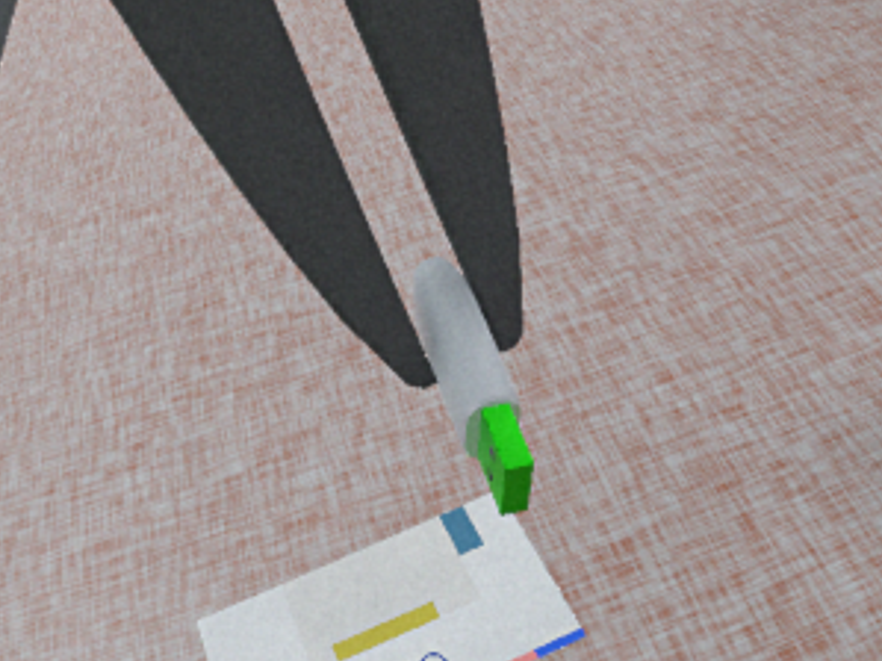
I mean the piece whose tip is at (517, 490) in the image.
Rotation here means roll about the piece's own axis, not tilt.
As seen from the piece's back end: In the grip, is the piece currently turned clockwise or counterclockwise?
Counterclockwise
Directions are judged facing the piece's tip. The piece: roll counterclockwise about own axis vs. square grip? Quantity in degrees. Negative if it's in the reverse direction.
-12.7
